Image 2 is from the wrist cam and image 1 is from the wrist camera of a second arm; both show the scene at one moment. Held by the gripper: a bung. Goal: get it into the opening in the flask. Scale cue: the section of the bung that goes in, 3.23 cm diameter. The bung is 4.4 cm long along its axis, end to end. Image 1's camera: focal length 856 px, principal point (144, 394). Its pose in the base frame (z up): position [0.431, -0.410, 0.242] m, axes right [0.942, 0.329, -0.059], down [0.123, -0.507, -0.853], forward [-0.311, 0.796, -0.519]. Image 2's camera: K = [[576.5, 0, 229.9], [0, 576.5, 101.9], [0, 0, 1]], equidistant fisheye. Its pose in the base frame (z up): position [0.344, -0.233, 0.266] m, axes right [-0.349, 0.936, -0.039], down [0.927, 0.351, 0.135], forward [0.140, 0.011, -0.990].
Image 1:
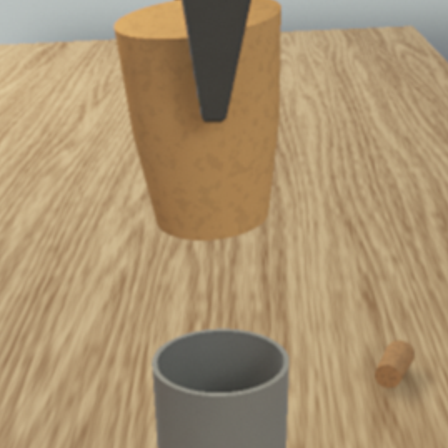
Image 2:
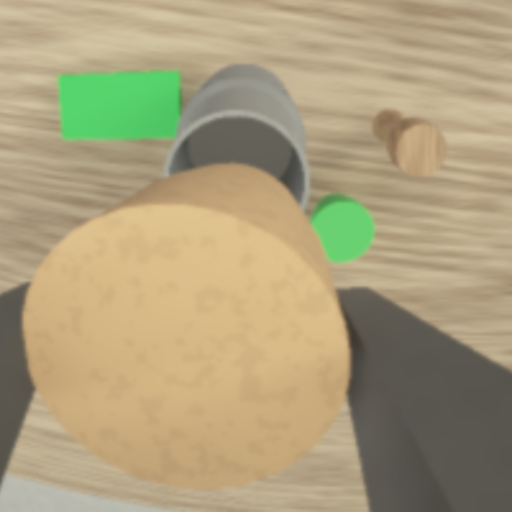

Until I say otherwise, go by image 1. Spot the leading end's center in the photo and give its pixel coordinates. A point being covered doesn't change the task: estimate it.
(212, 215)
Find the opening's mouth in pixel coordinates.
(220, 360)
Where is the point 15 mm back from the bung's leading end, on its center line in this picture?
(207, 152)
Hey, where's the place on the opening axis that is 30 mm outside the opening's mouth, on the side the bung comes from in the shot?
(218, 250)
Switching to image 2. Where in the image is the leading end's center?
(229, 237)
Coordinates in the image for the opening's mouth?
(236, 183)
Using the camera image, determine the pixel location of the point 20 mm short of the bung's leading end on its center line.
(212, 280)
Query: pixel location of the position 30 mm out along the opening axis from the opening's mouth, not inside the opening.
(231, 227)
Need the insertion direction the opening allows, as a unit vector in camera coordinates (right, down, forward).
[0.04, -0.13, 0.99]
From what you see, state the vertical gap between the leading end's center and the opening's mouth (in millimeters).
39
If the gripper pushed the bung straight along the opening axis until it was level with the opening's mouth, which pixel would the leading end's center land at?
(236, 178)
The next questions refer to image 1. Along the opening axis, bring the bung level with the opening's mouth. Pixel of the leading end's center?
(215, 360)
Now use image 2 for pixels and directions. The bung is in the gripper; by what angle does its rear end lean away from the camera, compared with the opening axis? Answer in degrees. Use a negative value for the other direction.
-3
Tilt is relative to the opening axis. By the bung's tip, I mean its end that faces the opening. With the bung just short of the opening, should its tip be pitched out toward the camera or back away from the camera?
Out toward the camera
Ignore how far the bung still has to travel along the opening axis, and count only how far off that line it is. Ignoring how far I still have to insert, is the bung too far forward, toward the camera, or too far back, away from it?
It's too far forward.
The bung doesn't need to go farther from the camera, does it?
Yes, it does.
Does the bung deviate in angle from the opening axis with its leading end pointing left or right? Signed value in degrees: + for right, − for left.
5
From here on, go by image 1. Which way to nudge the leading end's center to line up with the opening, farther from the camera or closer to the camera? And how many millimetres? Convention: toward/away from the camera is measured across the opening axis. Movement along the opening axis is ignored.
0 mm
